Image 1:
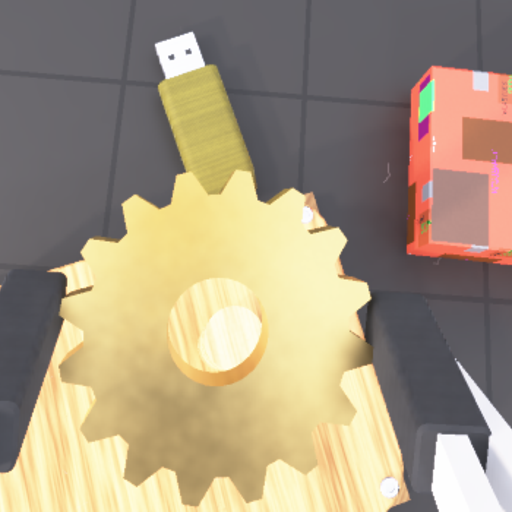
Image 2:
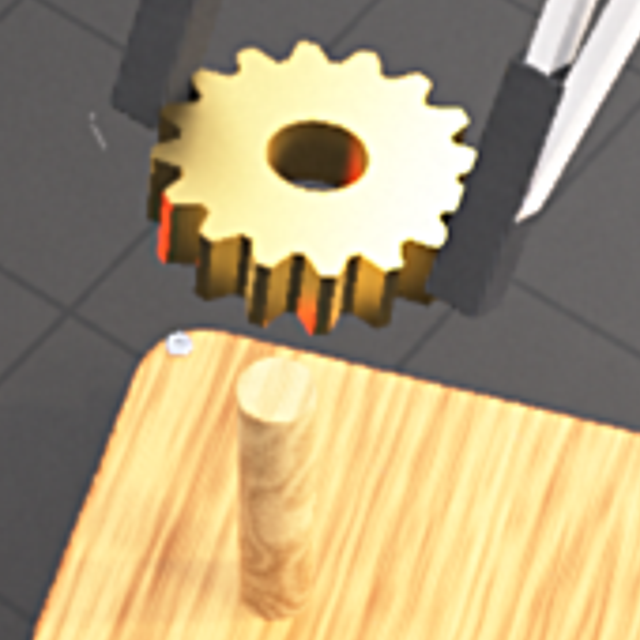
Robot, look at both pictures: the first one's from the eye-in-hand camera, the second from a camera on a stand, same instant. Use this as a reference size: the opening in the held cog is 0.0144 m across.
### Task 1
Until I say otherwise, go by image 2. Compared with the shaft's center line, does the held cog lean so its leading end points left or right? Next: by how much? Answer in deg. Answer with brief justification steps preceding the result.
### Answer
Leading end at (309, 217)
10 mm back along its center line: (316, 164)
If it were straight, that would be at (310, 171)
The difference has a component of 6.2 px right
At about 7.39 px/mm, that's 6.2 / 7.39 = 0.8 mm
Its rear end leans asin(0.8 / 10) = 5° that way, so its leading end points left
So: Left, 5°

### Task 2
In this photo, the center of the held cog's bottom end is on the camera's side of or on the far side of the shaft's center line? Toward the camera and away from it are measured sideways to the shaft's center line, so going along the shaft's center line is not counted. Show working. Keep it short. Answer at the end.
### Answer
Leading end at (309, 217), shaft at (277, 389)
Gap along the axis ≈ 46.5 mm
Pushed straight on, it lands at (304, 412)
Its miss has a component of 21.6 px towards the camera
Scale that way ≈ 5.47 px/mm
Offset = 21.6 / 5.47 = 3.9 mm
So: Camera's side

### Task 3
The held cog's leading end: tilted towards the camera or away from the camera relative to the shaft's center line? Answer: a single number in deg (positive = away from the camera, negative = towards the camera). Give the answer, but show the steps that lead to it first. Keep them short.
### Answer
Leading end at (309, 217)
10 mm back along its center line: (316, 164)
If it were straight, that would be at (310, 171)
The difference has a component of 7.5 px away from the camera
At about 5.78 px/mm, that's 7.5 / 5.78 = 1.3 mm
Its rear end leans asin(1.3 / 10) = 7° that way, so its leading end points towards the camera
So: -7

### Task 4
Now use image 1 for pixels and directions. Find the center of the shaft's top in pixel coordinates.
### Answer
(234, 337)

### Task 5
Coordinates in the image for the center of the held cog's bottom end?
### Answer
(215, 321)

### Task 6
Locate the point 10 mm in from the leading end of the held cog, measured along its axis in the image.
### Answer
(217, 330)

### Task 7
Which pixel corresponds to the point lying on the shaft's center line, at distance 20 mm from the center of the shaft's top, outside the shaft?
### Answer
(240, 334)

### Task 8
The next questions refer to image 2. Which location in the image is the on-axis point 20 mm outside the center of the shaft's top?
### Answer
(278, 309)

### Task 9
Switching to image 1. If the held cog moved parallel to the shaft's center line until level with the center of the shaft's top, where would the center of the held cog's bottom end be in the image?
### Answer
(205, 332)
